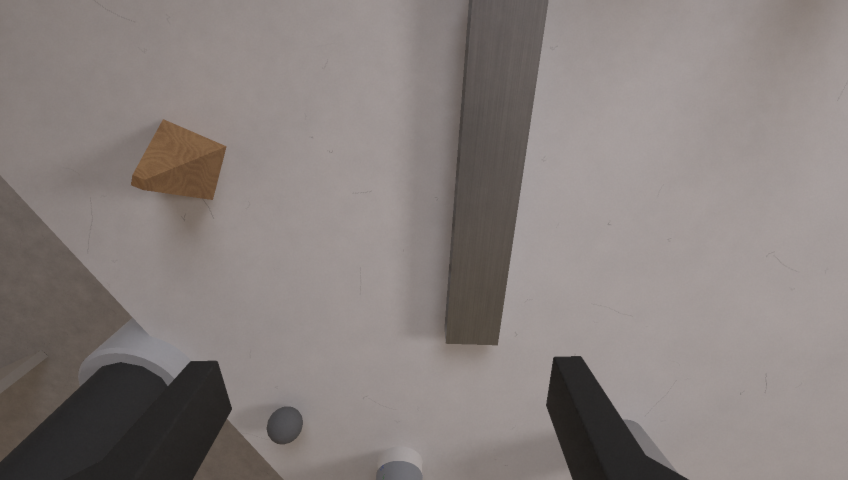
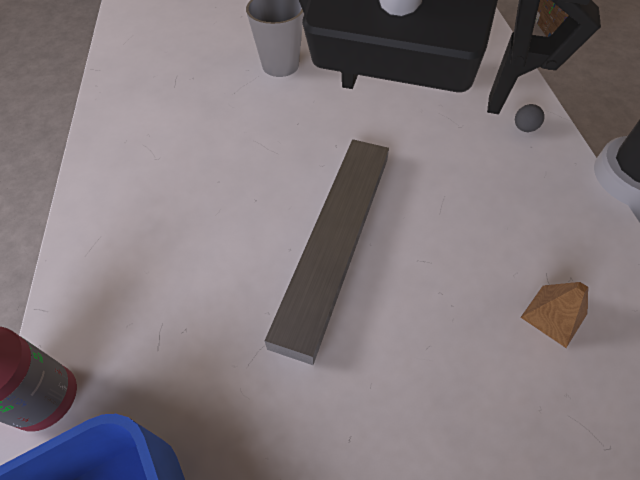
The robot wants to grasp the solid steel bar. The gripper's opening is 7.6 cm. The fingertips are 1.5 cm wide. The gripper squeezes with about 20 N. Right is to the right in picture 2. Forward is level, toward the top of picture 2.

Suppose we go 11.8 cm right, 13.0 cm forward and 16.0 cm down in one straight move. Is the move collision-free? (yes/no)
yes
